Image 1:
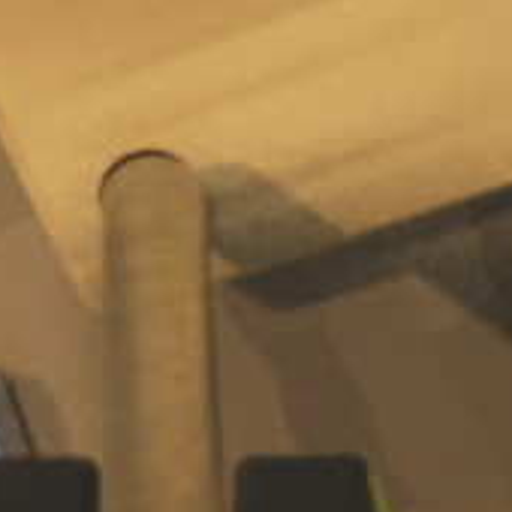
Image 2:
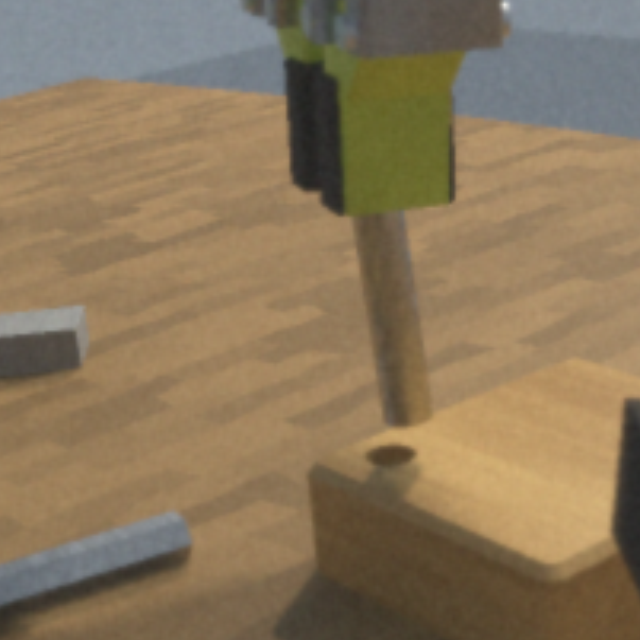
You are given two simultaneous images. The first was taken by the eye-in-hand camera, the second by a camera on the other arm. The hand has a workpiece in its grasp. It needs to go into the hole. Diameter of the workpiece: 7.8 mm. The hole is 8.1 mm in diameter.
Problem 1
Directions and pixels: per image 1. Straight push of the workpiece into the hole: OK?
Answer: No. Tilt the workpiece's tail end 4° nearer to the camera, pivoting on its leading end. Shift the workpiece 3.2 mm further from the camera. Then push it straight in.
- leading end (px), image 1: (153, 200)
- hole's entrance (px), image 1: (149, 195)
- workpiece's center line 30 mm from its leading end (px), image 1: (163, 491)
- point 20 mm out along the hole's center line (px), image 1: (154, 351)
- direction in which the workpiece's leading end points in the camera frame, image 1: [-0.01, -0.79, 0.62]
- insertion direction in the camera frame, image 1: [-0.01, -0.74, 0.67]
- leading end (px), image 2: (408, 416)
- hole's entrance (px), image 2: (390, 455)
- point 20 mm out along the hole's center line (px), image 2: (381, 332)
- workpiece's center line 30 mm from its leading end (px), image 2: (380, 230)
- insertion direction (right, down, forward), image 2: [0.11, 0.90, 0.42]
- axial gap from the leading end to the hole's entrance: 5.8 mm
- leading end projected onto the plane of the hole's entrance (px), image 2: (410, 451)
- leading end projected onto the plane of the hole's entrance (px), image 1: (152, 159)
